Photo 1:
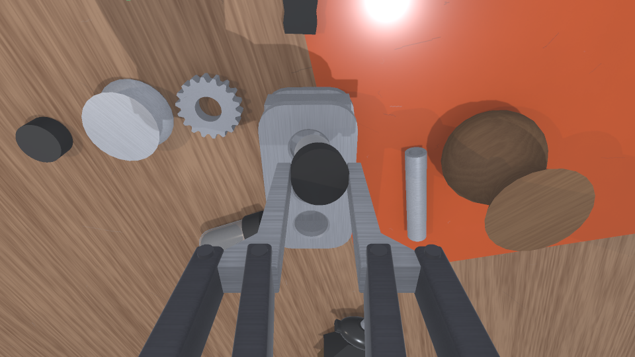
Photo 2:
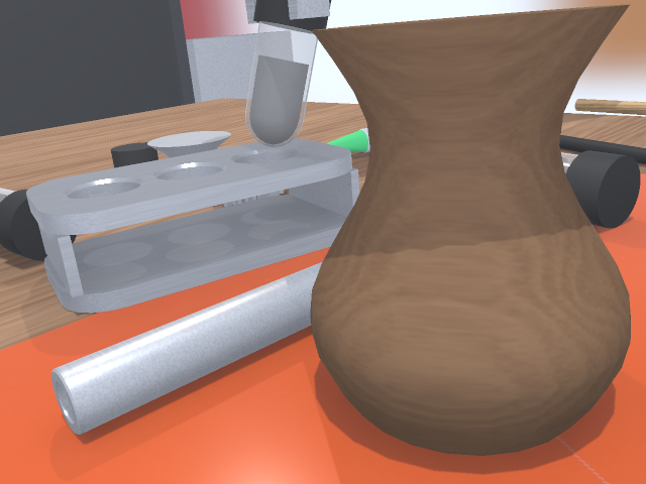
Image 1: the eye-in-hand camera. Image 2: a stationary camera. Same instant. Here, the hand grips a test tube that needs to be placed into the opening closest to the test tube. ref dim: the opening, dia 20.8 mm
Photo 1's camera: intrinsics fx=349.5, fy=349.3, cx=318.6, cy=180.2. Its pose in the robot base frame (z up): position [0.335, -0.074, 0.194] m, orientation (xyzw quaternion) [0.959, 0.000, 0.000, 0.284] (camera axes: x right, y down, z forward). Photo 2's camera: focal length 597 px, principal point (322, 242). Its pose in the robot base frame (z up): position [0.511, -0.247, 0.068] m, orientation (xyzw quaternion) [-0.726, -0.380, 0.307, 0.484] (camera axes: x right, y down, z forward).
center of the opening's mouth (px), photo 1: (309, 148)
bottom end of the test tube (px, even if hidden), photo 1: (312, 149)
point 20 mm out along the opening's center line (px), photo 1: (308, 167)
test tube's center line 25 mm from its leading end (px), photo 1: (315, 161)
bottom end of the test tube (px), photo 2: (269, 145)
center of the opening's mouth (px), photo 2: (264, 155)
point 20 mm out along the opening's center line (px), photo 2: (257, 95)
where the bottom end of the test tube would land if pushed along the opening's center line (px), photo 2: (270, 155)
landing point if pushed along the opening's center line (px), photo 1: (312, 146)

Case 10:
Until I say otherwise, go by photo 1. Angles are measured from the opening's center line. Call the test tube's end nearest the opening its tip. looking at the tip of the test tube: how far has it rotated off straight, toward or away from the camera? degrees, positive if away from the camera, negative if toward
+16°

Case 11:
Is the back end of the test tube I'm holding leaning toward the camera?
Yes.

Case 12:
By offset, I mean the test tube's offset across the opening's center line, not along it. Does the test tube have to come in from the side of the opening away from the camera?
No

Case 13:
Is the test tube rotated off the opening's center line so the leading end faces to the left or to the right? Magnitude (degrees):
4 degrees left

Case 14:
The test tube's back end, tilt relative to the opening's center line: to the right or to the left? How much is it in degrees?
4 degrees right

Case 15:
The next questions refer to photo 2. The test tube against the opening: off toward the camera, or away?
toward the camera

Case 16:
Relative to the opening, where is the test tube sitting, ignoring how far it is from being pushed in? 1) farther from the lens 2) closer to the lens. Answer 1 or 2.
2
